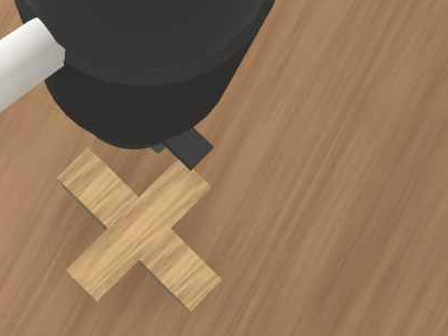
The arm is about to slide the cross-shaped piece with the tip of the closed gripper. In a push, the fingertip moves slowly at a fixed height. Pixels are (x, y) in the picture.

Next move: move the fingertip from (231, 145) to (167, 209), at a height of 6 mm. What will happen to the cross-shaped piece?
It slides along with almost no turn.
